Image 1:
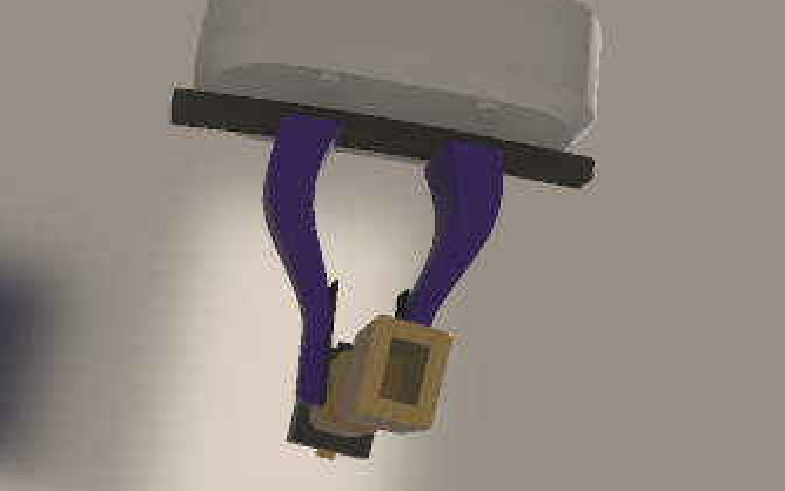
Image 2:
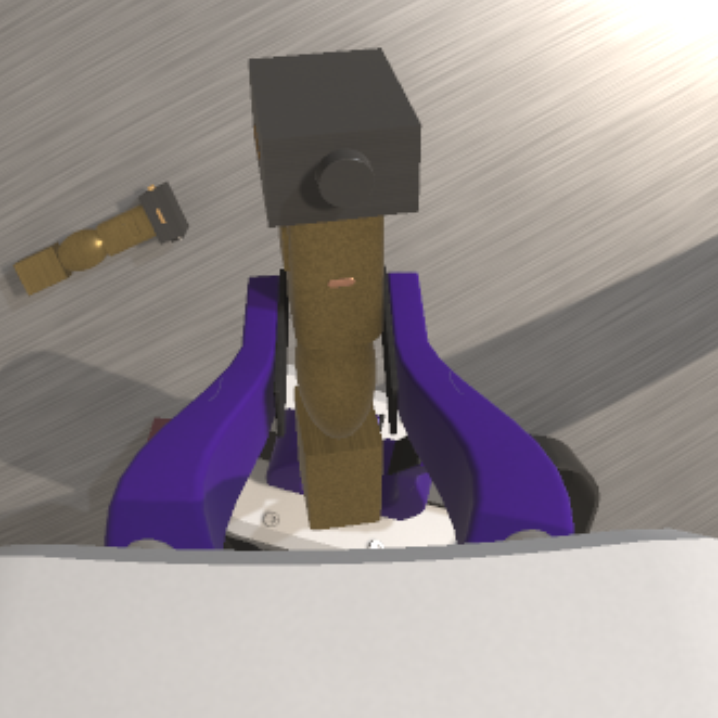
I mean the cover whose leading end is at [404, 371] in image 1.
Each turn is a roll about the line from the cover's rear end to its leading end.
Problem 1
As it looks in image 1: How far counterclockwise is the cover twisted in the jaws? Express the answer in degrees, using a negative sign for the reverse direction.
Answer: -8.0
